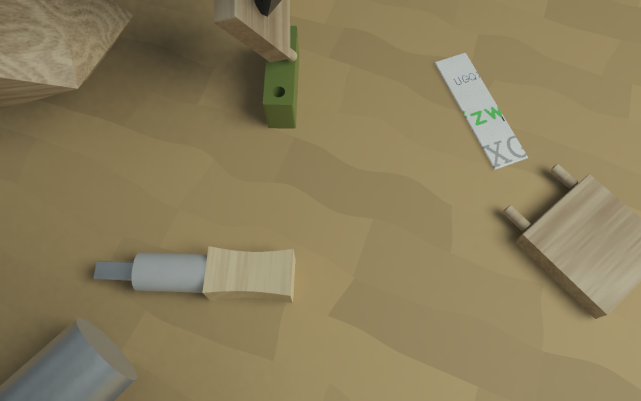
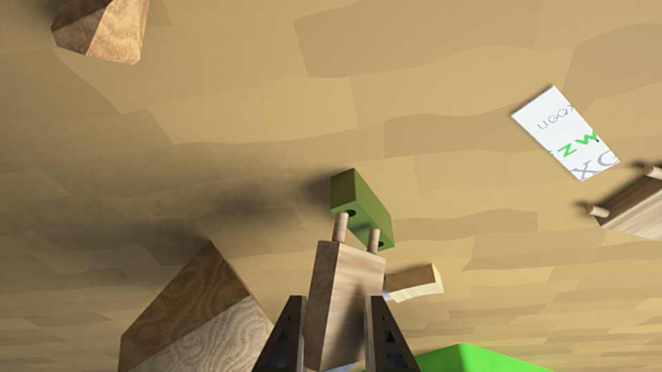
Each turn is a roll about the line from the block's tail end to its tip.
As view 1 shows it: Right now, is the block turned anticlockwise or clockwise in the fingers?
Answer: Anticlockwise

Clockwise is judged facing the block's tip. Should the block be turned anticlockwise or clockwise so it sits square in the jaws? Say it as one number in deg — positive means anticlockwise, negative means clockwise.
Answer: +31
